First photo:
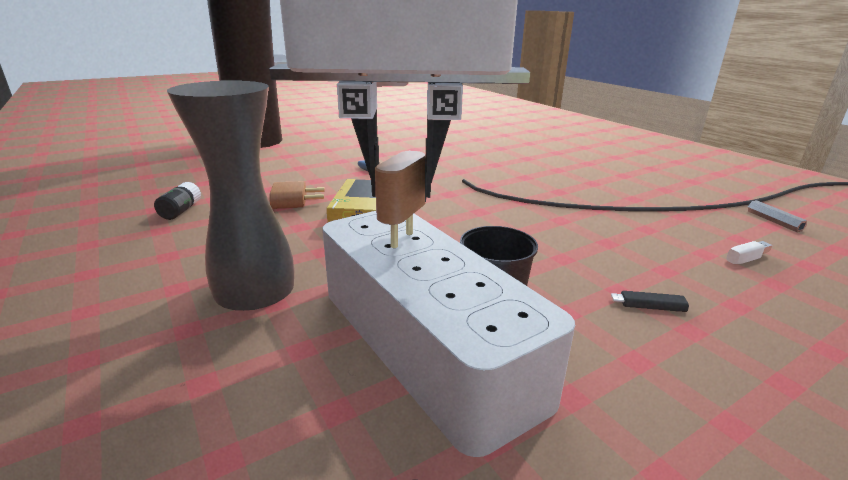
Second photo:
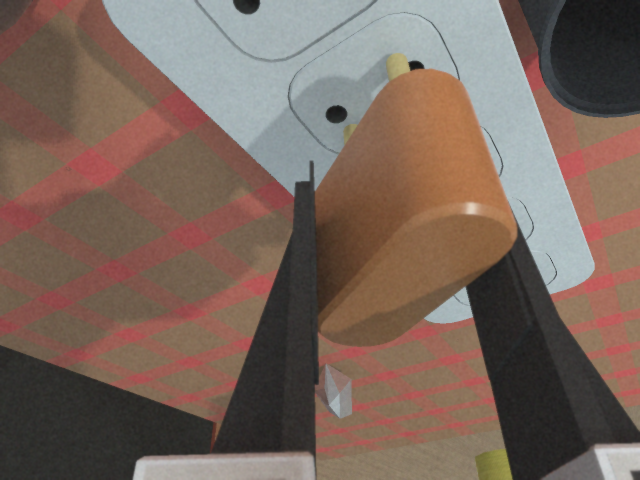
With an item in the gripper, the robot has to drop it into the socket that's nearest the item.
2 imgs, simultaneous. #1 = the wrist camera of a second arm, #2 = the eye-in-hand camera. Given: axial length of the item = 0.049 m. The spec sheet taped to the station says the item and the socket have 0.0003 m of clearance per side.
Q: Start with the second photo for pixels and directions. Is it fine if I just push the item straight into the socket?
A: Not yet. Turn the item 31.1 degrees clockwise, as seen from its tail end. Then guide it straight in.

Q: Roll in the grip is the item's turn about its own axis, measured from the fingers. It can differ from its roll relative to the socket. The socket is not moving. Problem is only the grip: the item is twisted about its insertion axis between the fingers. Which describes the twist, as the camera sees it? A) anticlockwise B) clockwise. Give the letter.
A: B

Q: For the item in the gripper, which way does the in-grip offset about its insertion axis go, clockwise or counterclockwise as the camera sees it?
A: clockwise
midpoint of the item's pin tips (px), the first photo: (402, 240)
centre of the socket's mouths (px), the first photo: (402, 242)
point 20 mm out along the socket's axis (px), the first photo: (402, 211)
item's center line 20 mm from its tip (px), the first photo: (402, 209)
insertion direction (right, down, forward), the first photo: [-0.01, 0.89, 0.45]
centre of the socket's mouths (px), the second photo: (373, 93)
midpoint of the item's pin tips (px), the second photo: (372, 98)
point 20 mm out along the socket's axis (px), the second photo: (382, 155)
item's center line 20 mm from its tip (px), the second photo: (382, 161)
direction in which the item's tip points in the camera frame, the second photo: [-0.02, -0.79, 0.61]
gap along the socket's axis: 1.2 mm
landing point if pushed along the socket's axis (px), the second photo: (372, 94)
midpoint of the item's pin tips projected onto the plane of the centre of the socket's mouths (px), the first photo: (402, 242)

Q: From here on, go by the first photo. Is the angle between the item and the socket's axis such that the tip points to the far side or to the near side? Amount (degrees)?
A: 0.3 degrees to the far side
